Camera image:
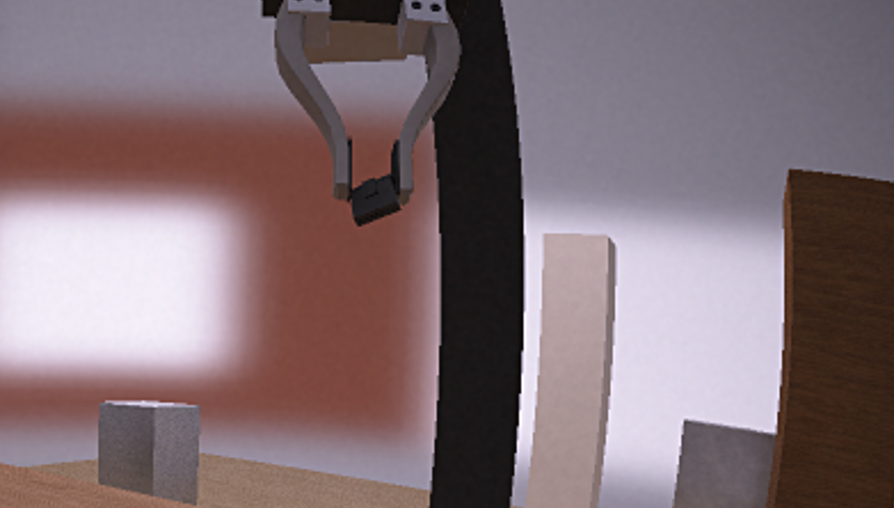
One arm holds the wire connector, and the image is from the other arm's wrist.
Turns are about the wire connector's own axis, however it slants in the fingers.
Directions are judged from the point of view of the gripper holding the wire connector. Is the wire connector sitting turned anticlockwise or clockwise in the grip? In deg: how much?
clockwise, 30°

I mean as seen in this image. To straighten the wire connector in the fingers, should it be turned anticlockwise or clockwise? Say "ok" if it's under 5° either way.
clockwise
